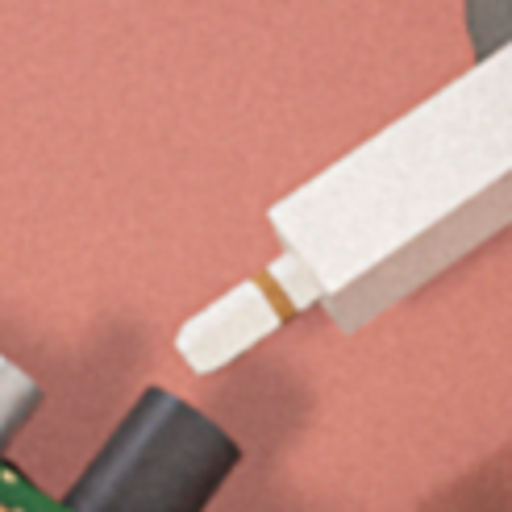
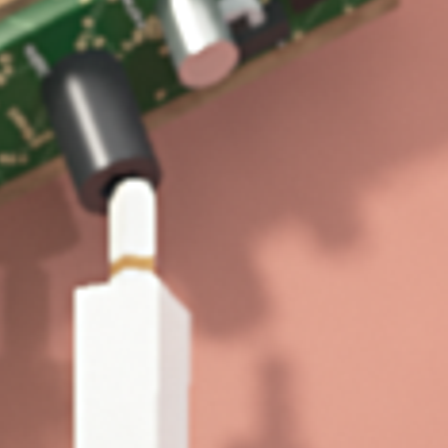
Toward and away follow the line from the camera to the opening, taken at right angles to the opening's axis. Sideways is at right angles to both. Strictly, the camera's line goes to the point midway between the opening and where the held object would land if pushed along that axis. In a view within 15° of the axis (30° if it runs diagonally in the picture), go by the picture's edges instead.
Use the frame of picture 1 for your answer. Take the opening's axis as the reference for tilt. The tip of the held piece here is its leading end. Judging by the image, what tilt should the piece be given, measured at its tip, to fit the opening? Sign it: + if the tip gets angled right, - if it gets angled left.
17°
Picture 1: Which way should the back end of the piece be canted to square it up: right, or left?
It should be canted left.
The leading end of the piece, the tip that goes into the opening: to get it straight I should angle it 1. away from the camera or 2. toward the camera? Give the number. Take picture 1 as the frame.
2
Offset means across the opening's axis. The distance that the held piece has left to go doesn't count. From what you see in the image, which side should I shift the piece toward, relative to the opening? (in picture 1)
The right
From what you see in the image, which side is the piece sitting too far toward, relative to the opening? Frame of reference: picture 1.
The left
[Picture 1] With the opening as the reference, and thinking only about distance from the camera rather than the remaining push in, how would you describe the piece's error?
Closer to the camera than the target
